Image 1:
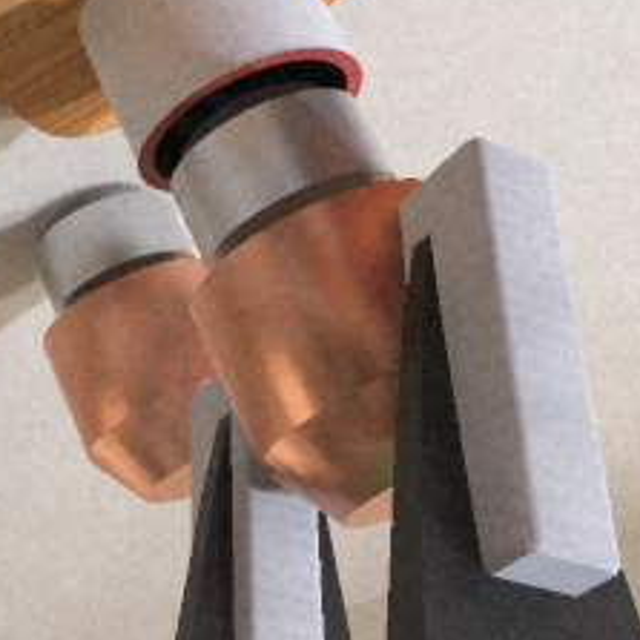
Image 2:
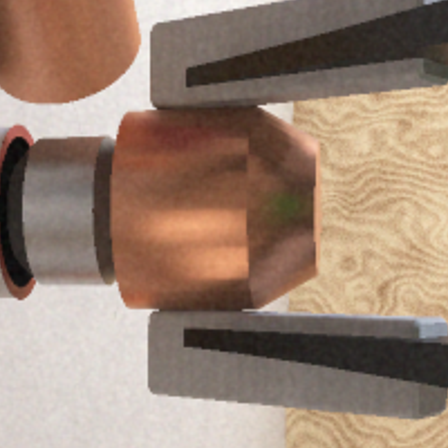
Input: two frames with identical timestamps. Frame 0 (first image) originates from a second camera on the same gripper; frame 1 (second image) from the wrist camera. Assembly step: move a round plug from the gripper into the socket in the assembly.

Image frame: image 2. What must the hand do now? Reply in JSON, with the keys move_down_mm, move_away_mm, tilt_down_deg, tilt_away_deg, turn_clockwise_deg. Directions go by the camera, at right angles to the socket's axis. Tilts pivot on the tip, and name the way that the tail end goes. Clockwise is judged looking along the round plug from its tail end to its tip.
{"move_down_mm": 0.0, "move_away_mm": -0.2, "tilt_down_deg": 0, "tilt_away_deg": 0, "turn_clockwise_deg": 0}
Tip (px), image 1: [253, 125]
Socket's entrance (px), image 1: [250, 124]
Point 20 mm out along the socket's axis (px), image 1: [344, 314]
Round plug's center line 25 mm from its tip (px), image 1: [372, 367]
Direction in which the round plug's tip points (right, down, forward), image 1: [-0.39, -0.85, 0.35]
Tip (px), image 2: [22, 212]
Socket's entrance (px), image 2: [21, 212]
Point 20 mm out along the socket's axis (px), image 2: [179, 209]
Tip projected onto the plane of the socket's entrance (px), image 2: [21, 212]
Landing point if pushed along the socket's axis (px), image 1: [252, 124]
